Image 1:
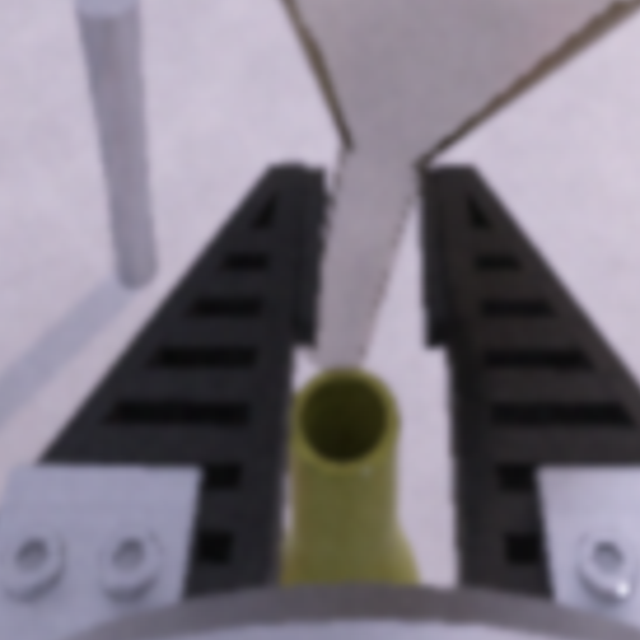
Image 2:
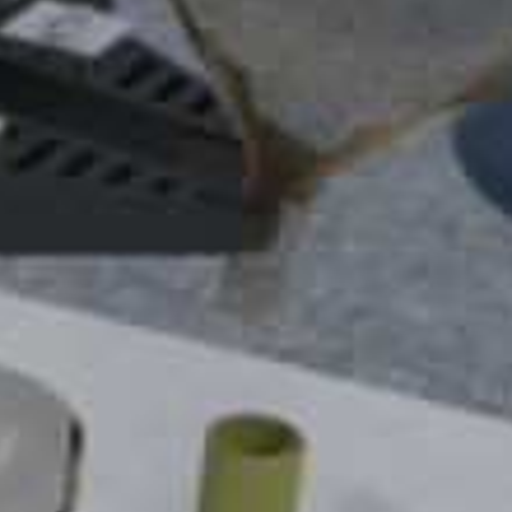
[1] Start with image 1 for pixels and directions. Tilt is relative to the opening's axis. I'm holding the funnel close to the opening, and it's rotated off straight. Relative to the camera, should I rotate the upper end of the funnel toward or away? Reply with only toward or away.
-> toward

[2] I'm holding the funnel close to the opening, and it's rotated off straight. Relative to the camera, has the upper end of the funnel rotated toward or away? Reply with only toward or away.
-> away

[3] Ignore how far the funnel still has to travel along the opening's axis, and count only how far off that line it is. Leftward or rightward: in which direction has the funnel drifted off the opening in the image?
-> Leftward

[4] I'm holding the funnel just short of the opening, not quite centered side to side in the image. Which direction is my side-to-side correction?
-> Rightward.

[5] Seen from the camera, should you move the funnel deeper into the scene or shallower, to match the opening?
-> Deeper

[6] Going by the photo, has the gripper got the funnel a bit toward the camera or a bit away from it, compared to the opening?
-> A bit toward the camera, 5.0 mm.

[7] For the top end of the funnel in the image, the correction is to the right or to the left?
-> left

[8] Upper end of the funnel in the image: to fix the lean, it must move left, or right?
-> left
